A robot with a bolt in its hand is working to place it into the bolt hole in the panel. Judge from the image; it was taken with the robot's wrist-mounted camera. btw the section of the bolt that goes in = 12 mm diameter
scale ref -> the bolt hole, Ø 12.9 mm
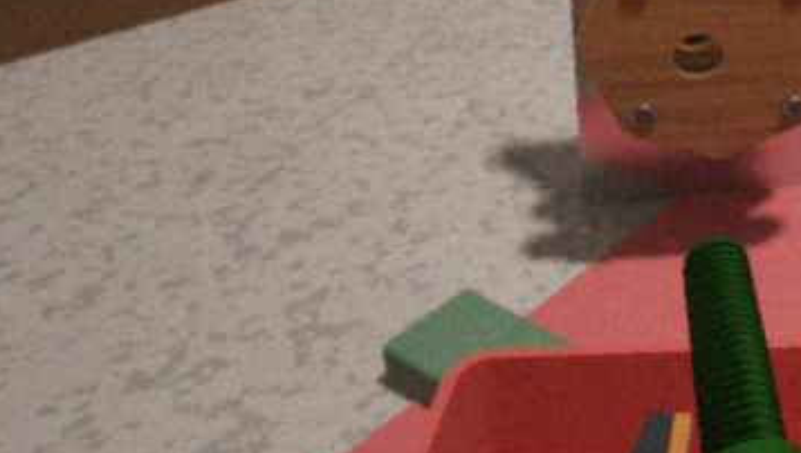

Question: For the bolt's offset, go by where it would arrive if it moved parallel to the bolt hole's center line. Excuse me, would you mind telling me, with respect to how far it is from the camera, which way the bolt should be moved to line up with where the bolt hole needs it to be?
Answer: Nearer the camera
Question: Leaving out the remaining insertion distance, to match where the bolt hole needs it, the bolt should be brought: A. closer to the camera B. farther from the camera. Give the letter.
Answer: A
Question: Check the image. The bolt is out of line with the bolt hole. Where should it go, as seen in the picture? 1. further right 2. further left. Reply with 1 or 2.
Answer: 1
